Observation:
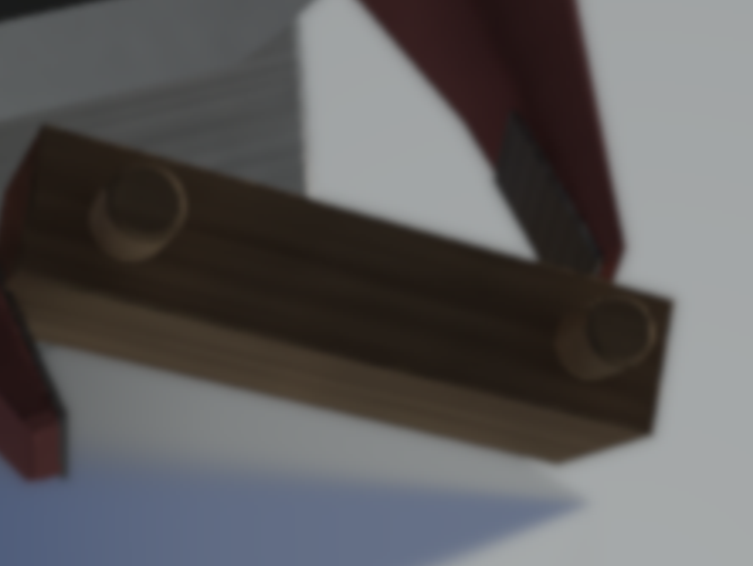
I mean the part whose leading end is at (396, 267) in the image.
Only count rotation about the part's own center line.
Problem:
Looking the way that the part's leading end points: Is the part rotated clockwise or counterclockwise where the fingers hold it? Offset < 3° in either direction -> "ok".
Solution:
Counterclockwise
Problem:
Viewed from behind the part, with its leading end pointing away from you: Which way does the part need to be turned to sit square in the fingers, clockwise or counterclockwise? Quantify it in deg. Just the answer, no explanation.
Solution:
Clockwise, 30°
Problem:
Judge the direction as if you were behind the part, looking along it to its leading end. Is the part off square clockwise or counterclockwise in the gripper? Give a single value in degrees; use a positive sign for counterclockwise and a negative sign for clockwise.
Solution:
+30
